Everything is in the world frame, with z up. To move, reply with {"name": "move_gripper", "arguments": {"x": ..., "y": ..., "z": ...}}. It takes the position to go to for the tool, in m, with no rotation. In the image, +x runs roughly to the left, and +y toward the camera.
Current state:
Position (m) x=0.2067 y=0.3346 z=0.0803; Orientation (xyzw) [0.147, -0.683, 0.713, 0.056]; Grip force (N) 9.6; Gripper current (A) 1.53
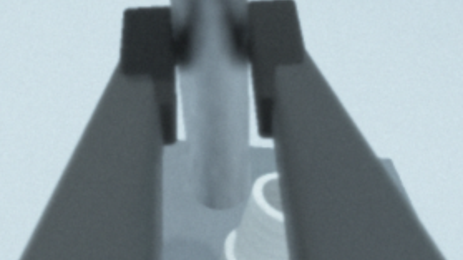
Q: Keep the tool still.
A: {"name": "move_gripper", "arguments": {"x": 0.2067, "y": 0.3346, "z": 0.0803}}
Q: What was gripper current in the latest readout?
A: 1.53 A
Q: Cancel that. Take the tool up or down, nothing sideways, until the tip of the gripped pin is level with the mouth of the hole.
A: {"name": "move_gripper", "arguments": {"x": 0.2067, "y": 0.3346, "z": 0.0755}}
